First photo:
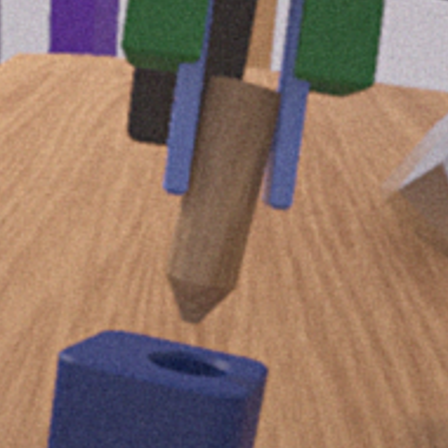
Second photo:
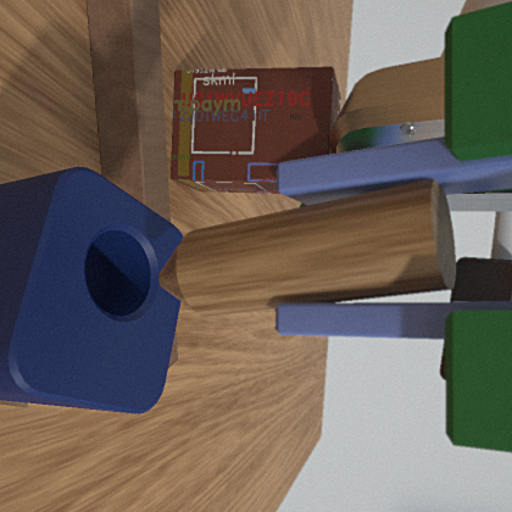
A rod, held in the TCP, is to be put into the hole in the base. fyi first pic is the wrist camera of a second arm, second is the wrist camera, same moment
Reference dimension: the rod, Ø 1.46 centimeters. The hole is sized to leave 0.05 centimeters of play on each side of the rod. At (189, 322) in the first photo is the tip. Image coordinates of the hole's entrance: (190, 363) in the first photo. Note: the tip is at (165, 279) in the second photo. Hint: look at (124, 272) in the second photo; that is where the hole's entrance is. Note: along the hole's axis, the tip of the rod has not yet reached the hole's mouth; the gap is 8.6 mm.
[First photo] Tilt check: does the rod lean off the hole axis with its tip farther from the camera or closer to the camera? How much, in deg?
closer, 1 degree
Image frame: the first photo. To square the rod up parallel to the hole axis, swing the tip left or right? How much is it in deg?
right, 4 degrees
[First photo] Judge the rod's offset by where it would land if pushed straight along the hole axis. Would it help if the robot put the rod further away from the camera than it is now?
Yes
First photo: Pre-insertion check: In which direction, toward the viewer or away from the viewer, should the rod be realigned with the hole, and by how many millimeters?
Away from the viewer, 1.2 mm
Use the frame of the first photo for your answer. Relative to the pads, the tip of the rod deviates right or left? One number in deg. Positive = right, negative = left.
-5
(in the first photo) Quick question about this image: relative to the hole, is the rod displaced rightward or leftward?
It's displaced leftward.
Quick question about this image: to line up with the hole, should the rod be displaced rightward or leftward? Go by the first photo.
It should be displaced rightward.
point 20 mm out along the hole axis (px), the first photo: (206, 265)
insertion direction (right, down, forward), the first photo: [-0.16, 0.98, 0.15]
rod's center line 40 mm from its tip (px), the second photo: (388, 243)
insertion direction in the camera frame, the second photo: [-0.88, 0.03, 0.47]
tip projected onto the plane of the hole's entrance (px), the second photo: (129, 281)
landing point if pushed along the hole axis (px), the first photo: (182, 363)
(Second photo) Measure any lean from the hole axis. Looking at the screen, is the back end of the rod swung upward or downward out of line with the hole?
upward
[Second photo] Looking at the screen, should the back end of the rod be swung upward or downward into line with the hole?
downward
